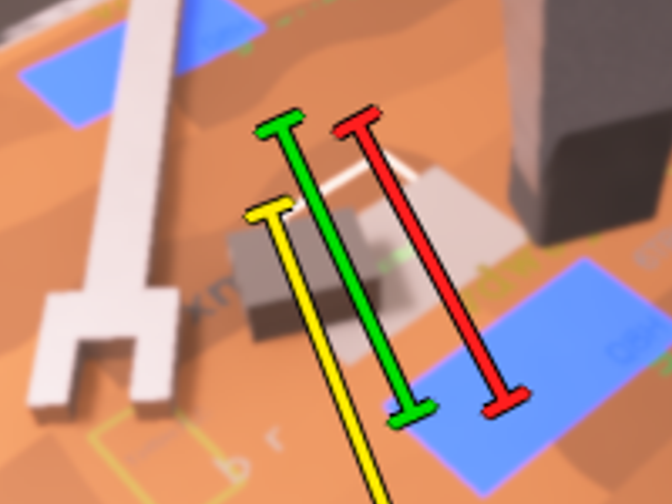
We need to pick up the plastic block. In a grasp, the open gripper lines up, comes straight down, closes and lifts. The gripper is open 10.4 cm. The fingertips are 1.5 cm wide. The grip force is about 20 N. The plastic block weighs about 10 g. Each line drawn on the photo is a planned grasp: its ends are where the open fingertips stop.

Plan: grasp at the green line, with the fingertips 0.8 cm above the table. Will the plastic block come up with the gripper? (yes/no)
yes
